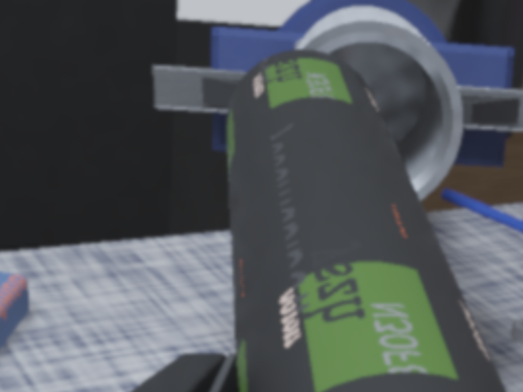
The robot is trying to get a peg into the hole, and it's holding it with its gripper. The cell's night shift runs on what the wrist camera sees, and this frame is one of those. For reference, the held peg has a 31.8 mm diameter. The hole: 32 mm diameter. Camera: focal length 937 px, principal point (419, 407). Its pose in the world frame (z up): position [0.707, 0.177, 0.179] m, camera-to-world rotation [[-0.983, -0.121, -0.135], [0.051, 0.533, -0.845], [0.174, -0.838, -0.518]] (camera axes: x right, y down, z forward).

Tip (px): (304, 127)
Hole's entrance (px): (369, 122)
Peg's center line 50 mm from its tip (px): (327, 227)
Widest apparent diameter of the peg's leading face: 153 px
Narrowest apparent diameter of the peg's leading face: 149 px
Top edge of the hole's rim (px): (367, 42)
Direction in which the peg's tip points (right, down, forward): [-0.18, -0.57, 0.80]
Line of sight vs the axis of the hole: 9 degrees

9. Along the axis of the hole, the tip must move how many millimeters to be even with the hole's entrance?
Can't tell exactly when looking along the axis: probably 0 to 22 mm. A look from the side would help.
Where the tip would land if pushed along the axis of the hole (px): (304, 124)
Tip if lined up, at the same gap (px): (369, 125)
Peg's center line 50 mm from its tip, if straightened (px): (291, 178)

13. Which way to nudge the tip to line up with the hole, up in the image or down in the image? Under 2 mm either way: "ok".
ok

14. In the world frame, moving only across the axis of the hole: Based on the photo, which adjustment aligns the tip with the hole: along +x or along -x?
-x

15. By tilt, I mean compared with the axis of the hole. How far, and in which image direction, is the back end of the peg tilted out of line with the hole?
6° to the right

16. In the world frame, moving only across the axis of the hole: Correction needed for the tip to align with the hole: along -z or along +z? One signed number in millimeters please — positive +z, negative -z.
2.6

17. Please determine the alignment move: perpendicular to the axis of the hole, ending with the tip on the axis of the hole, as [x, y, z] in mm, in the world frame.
[-13.5, -0.3, 2.6]

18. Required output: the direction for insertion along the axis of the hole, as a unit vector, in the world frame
[0.00, -0.99, -0.12]

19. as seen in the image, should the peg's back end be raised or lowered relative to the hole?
it should be raised.

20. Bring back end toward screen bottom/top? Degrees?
Toward screen top, 10°
